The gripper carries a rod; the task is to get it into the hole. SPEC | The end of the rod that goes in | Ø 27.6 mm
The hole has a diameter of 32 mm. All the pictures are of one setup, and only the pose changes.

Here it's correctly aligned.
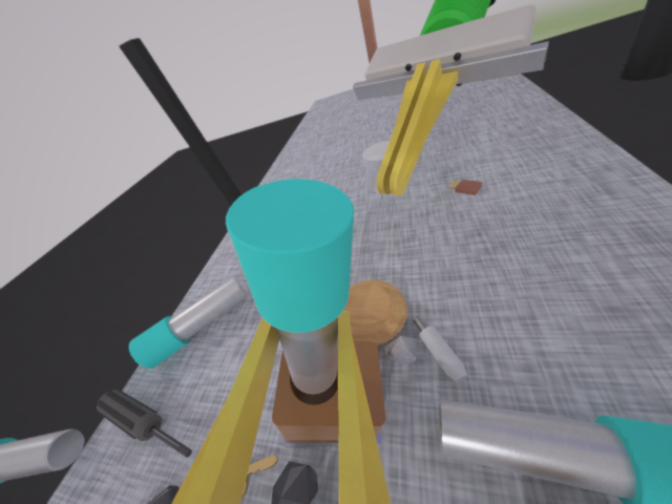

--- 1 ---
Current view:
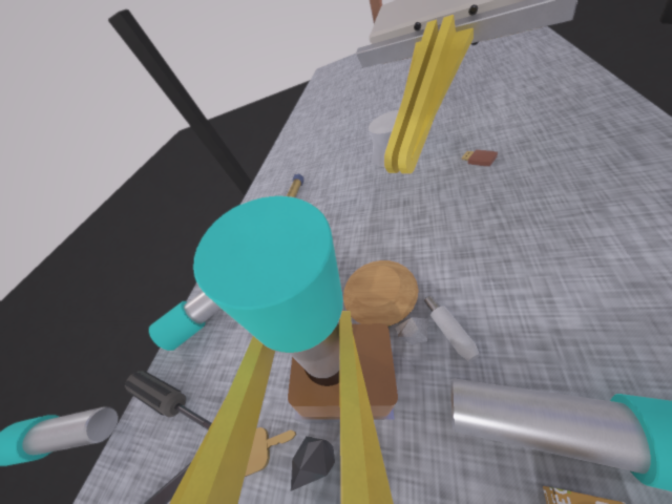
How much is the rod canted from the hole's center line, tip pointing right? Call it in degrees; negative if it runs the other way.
4
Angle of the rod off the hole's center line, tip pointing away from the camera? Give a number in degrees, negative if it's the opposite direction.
4
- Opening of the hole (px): [327, 358]
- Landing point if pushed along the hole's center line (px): [324, 357]

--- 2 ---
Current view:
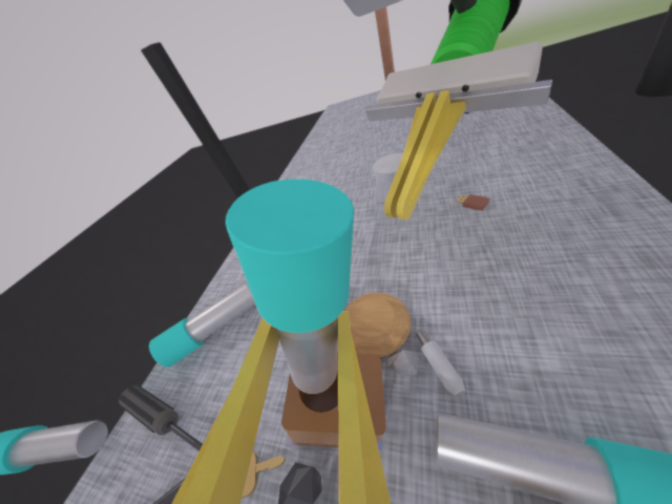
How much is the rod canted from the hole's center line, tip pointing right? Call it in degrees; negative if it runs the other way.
0
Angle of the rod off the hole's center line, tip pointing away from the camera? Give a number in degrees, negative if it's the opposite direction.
0
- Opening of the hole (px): [322, 385]
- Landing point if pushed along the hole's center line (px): [316, 386]

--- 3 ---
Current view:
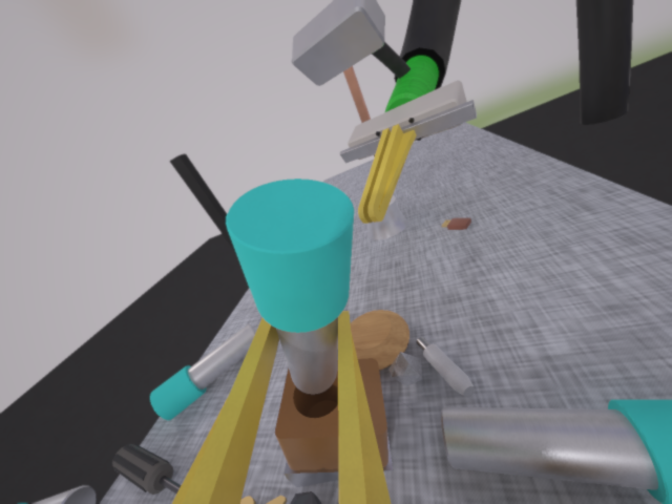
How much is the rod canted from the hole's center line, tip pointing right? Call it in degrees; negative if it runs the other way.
-2
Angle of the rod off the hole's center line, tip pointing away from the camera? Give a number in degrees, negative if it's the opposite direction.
17
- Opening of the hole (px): [317, 392]
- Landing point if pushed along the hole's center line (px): [320, 393]

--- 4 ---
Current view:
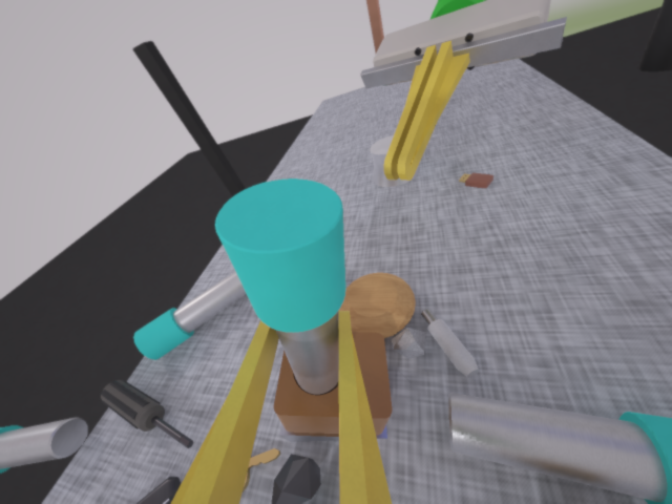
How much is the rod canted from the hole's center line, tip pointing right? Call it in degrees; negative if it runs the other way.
2
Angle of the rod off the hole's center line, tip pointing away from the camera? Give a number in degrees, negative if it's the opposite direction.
0
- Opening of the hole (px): [319, 366]
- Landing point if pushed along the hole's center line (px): [318, 370]

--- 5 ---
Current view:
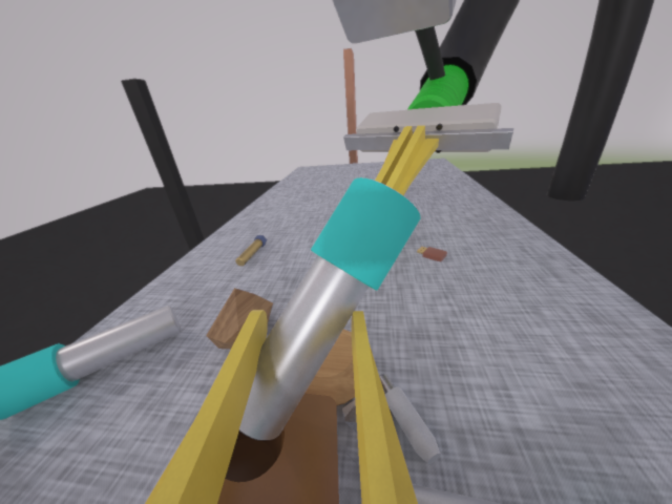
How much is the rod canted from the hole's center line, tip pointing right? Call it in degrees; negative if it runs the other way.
-24
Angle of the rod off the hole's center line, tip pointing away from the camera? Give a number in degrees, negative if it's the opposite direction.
-25
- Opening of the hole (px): [248, 437]
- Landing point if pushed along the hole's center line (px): [253, 426]

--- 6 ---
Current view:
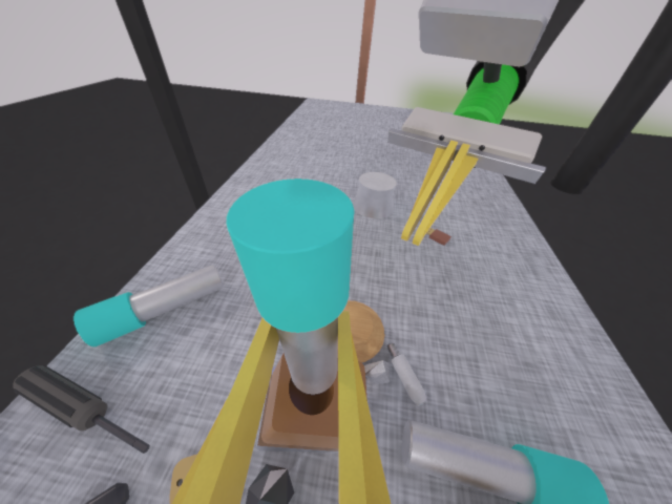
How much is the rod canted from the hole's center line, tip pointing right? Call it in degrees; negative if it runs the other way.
20
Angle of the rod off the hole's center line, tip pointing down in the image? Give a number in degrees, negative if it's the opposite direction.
0
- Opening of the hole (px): [311, 387]
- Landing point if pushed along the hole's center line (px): [301, 385]

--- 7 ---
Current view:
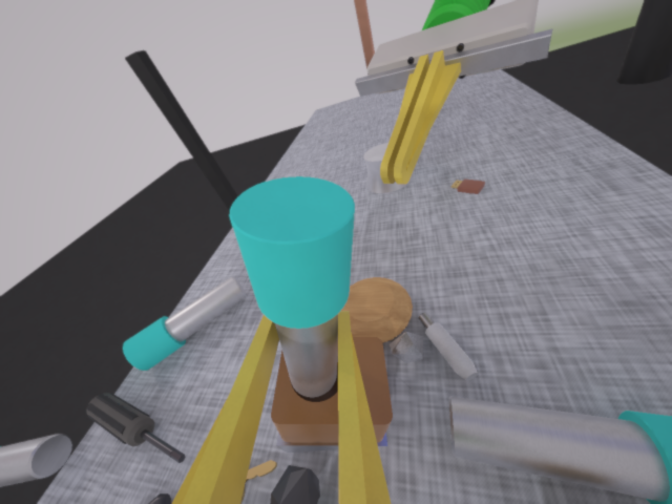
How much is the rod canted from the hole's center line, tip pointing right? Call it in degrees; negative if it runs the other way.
0
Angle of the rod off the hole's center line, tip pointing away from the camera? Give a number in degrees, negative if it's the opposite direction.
0
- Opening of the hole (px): [317, 372]
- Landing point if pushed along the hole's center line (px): [313, 372]
